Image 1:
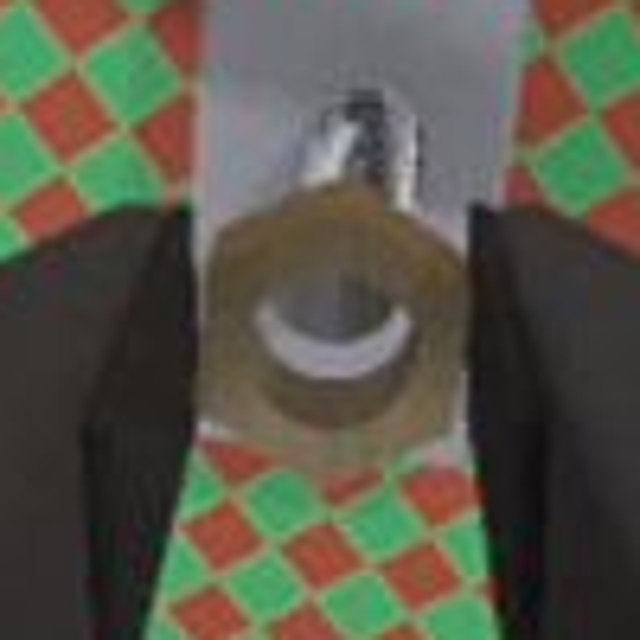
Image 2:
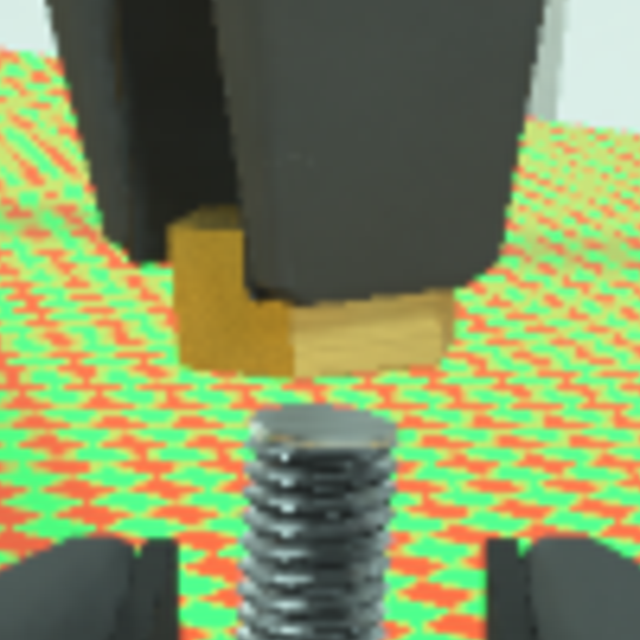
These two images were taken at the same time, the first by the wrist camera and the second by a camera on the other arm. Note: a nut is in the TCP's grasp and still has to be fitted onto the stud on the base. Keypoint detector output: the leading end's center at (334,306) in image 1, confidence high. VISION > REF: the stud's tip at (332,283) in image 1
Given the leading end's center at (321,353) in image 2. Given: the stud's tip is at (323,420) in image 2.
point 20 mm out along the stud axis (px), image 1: (304,397)
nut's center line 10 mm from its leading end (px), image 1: (331,352)
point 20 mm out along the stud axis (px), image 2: (341,148)
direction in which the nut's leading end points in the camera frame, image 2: [0.04, 0.95, 0.32]
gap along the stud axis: 4.9 mm
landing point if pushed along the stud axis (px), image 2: (317,418)
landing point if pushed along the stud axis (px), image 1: (339,281)
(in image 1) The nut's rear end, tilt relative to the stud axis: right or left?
right
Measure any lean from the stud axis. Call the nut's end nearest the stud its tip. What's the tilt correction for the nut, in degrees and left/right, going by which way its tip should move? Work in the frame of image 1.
3.2° right
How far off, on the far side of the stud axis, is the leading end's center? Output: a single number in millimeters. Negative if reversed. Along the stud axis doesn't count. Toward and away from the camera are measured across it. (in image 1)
-0.4
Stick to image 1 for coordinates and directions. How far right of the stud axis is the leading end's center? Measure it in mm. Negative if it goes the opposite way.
0.6
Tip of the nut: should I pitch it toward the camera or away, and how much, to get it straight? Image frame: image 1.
Toward, 5.6°
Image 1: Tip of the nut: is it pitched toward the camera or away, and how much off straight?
Away, 5.6°
